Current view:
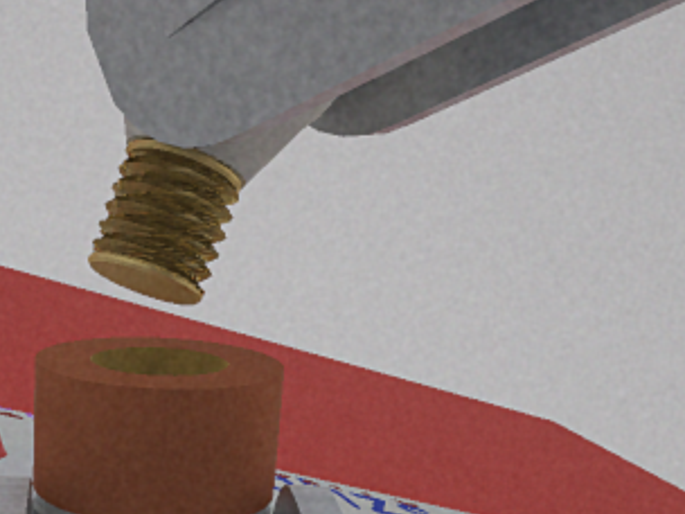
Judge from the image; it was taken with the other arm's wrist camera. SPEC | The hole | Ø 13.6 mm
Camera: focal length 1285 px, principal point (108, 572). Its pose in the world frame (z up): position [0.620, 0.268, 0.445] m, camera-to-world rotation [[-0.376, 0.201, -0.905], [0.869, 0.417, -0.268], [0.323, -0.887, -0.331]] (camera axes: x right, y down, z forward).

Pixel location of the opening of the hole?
(159, 360)
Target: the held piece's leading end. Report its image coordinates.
(143, 283)
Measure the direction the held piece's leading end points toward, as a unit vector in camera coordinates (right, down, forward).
[-0.34, 0.94, 0.03]
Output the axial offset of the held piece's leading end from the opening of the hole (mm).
7.6
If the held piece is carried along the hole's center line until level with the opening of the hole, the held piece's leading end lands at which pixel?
(139, 363)
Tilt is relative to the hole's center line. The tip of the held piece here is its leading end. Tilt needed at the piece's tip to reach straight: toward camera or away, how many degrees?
Away, 20°
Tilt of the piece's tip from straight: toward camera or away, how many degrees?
Toward, 20°
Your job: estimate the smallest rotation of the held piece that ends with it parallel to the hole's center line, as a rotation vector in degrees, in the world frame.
[9, 24, 5]
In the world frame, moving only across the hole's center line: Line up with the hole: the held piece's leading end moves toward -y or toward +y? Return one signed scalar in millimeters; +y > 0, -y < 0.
1.1
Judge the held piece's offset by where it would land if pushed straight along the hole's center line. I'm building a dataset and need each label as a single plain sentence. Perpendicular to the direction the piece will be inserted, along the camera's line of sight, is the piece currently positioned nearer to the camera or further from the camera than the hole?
It is positioned nearer to the camera.
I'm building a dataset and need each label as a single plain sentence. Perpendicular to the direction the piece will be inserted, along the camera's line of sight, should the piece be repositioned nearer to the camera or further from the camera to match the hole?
It should be repositioned further from the camera.
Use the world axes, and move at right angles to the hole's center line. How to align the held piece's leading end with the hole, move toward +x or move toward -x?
-x
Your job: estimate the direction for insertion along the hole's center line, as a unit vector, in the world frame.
[-0.12, 0.26, -0.96]
